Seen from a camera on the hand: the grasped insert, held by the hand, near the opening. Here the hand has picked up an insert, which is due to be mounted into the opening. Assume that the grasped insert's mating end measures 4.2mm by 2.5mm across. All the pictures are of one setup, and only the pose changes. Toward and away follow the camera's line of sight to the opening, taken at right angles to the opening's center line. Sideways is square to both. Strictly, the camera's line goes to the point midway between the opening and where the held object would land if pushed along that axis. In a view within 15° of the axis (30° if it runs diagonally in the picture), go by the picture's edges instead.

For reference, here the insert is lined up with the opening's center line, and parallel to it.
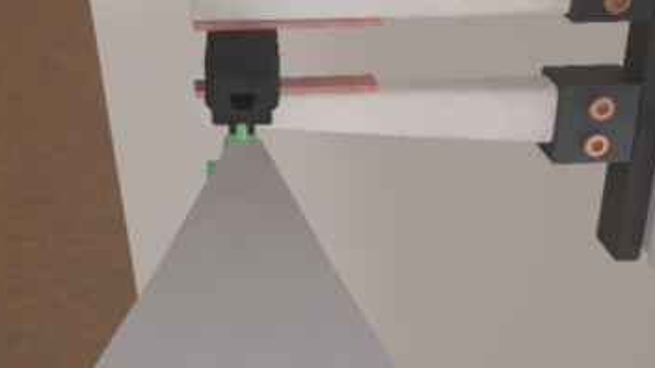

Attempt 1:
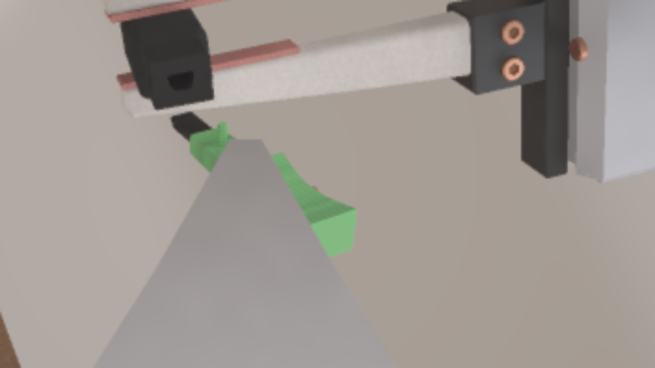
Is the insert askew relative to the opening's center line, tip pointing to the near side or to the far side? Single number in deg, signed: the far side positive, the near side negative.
-16
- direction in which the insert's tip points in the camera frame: [-0.55, -0.46, 0.70]
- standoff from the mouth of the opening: 12.3 mm
